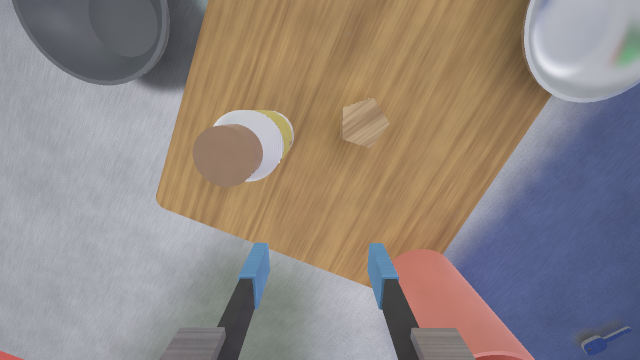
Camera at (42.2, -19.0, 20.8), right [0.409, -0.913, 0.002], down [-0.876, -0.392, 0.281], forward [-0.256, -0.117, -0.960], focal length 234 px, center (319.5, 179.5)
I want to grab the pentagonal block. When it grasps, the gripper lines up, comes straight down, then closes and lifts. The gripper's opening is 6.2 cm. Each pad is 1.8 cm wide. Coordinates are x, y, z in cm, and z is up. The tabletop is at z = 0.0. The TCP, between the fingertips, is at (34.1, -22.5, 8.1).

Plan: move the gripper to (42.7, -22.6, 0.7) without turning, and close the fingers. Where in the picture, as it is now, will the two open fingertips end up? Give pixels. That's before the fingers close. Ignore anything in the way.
(323, 123) and (397, 124)

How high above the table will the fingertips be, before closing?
0.7 cm

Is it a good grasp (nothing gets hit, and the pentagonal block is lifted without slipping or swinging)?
Yes.

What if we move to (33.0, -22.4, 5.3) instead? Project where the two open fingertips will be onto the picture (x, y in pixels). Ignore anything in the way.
(270, 246) and (352, 246)

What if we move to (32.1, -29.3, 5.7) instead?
(347, 289) and (426, 289)

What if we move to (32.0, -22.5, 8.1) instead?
(257, 282) and (353, 283)

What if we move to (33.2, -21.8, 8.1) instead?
(253, 263) and (351, 264)
